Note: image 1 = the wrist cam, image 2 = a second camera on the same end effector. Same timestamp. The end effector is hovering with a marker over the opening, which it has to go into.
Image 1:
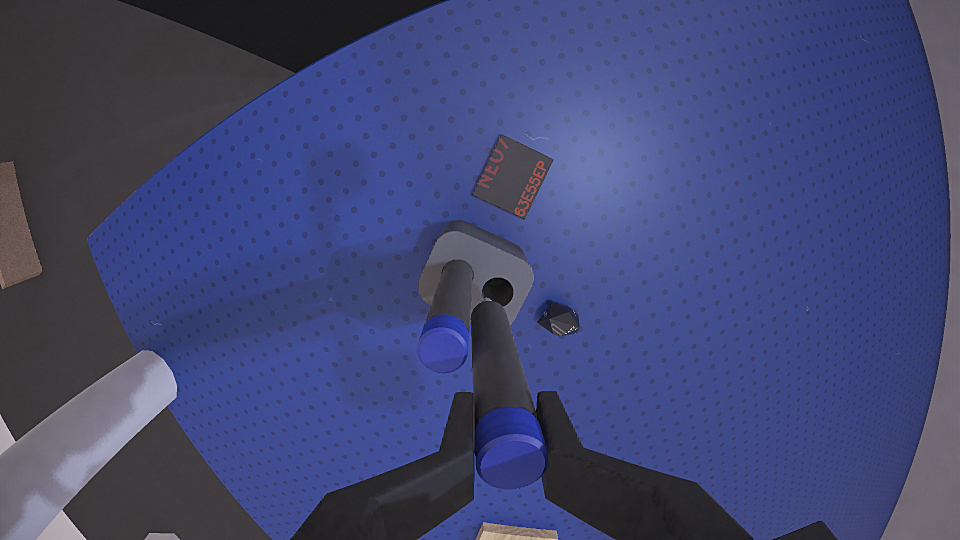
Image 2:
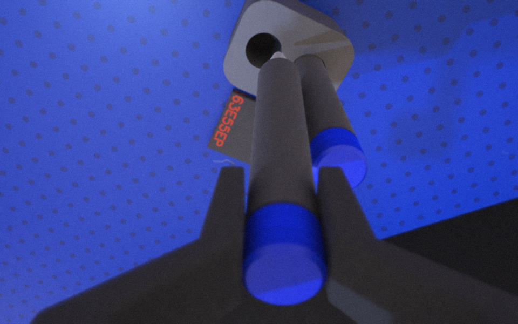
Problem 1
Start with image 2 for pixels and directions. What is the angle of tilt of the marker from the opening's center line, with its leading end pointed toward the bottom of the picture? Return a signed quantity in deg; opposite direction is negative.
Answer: -3
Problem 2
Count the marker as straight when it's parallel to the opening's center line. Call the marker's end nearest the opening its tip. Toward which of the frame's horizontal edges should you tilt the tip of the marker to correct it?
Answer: Toward the bottom edge
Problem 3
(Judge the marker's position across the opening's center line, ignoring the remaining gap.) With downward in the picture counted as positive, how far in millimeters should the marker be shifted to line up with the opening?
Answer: +1.2 mm
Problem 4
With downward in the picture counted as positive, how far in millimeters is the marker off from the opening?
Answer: -1.2 mm
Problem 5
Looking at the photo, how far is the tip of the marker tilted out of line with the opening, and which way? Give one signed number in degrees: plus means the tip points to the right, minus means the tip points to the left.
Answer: 2°
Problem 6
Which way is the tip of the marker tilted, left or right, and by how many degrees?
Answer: Right, 2 degrees
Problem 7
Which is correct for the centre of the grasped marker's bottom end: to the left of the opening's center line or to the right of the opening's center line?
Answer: right
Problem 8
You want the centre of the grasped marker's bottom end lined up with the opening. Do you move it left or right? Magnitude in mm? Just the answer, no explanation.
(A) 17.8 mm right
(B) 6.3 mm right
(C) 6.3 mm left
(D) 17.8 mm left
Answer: C
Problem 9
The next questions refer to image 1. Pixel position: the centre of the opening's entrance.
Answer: (497, 292)
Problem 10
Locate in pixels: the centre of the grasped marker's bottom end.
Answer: (485, 297)
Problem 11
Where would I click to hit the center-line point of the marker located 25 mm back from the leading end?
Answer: (488, 313)
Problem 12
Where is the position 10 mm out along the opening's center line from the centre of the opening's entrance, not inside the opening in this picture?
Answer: (498, 298)
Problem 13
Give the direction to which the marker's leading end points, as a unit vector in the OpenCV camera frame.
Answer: [-0.03, -0.21, 0.98]
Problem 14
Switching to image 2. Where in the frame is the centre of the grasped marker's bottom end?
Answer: (278, 51)
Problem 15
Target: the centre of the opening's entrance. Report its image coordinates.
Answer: (263, 51)
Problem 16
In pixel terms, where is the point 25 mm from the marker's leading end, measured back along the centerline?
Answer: (278, 71)
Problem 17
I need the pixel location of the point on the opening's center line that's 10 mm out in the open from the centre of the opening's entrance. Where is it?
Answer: (263, 57)
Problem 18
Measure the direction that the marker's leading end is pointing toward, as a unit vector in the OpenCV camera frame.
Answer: [0.03, -0.54, 0.84]
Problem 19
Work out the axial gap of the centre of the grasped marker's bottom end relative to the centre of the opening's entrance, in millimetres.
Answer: 4.6
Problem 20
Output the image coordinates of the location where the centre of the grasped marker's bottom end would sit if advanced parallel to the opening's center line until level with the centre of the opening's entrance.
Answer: (277, 48)
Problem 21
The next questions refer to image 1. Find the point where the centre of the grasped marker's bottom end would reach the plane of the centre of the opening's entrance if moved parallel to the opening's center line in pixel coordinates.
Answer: (485, 294)
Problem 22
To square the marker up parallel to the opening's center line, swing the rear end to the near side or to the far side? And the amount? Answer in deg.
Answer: 2° to the far side
